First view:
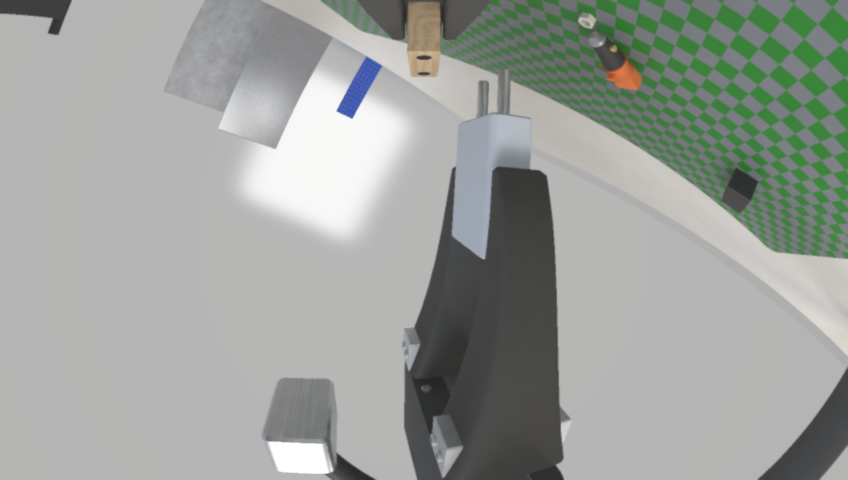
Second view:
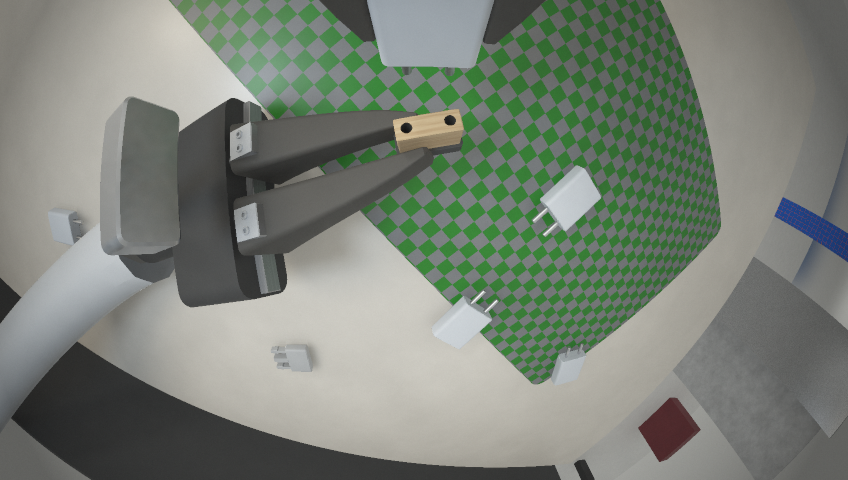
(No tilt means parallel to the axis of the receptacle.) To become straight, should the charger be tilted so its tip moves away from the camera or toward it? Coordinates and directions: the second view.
It should be tilted so its tip moves toward the camera.
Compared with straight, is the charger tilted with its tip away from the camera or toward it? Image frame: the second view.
It's tilted with its tip away from the camera.
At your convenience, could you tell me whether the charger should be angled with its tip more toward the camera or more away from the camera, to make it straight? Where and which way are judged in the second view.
Toward
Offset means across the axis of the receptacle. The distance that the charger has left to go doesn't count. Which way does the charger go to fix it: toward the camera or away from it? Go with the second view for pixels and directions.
Toward the camera, 26 mm.
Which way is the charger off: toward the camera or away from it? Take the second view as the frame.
Away from the camera, 26 mm.
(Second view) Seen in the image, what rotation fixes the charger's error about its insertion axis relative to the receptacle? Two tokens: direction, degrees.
anticlockwise 12
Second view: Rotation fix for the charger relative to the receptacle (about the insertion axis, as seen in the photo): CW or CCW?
CCW
